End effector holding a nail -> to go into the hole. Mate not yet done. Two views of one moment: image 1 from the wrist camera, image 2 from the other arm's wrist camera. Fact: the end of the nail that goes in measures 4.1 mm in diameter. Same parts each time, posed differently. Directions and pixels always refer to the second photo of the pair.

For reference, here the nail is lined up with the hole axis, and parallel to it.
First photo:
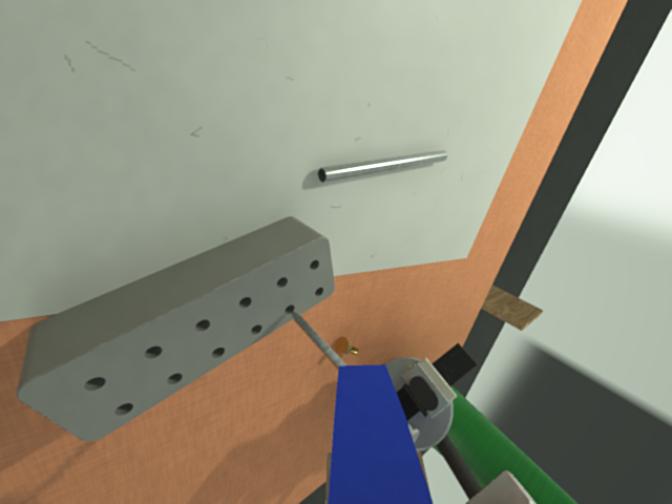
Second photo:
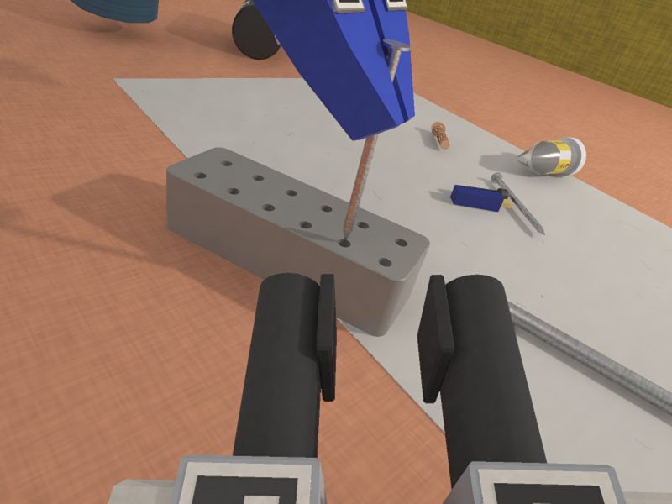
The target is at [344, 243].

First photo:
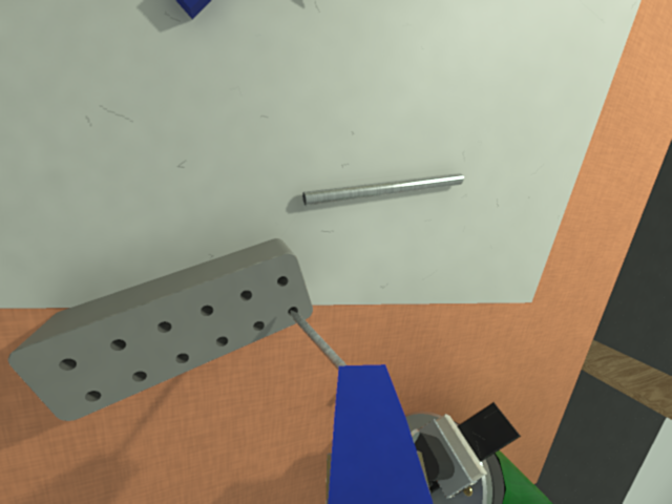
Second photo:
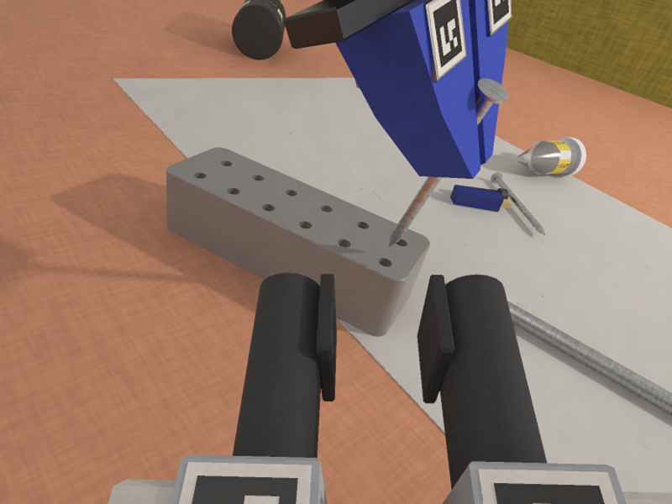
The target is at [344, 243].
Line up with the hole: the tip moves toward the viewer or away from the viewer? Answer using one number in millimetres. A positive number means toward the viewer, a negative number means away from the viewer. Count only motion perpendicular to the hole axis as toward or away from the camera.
-0.7
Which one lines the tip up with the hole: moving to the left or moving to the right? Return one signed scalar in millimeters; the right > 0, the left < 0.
-18.0
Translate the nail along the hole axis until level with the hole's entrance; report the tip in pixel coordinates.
[385, 256]
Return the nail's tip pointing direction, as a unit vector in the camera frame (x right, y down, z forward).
[-0.27, 0.54, 0.80]
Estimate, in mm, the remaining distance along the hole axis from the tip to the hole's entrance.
5.2 mm

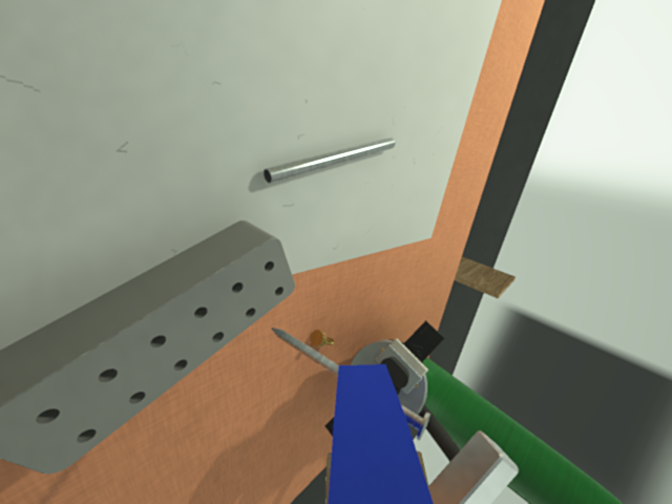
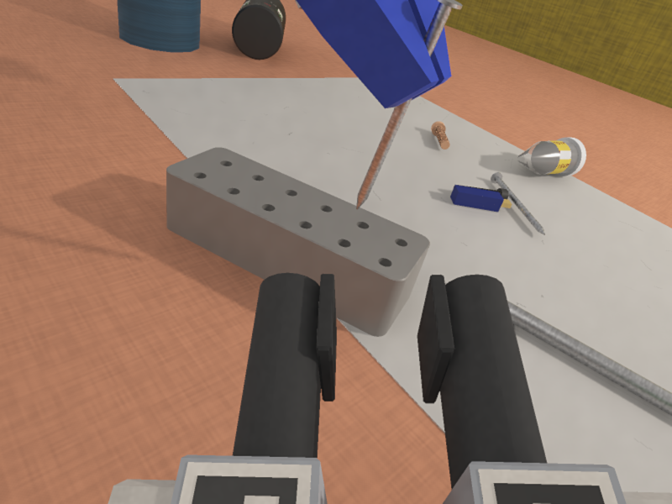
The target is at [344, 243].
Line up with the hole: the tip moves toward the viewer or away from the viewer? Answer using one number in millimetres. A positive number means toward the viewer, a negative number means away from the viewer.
-0.6
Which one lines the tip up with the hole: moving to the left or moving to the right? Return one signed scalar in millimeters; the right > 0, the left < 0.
-1.5
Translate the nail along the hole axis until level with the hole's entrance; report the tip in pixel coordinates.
[347, 244]
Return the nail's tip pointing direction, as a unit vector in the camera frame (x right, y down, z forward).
[-0.32, 0.73, 0.60]
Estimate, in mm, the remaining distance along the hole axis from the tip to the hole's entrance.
17.3 mm
